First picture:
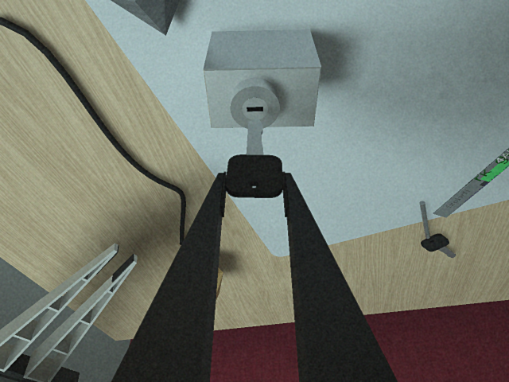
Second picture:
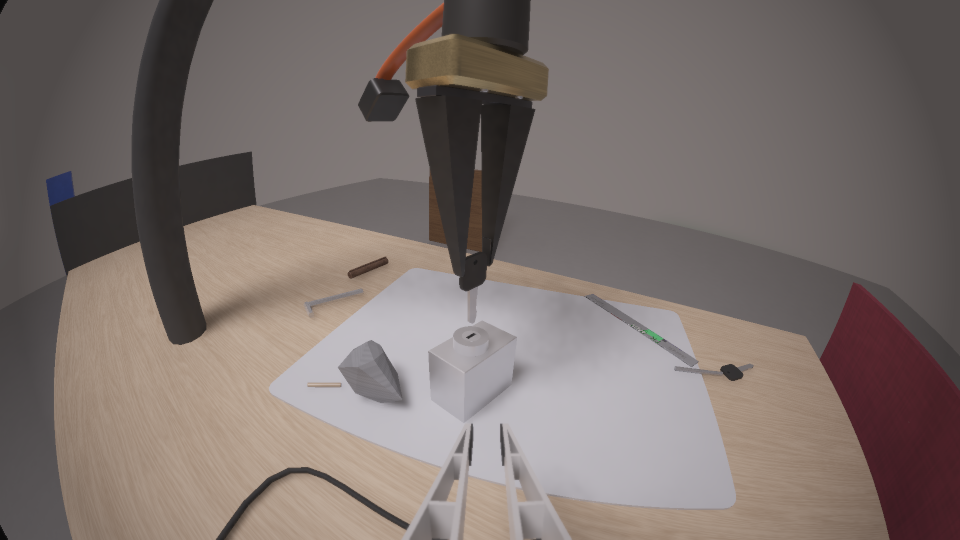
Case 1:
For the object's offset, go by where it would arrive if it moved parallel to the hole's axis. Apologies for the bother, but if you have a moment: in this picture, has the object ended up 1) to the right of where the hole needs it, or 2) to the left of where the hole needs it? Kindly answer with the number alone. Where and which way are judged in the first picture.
1

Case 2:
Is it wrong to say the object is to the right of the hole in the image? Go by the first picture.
No
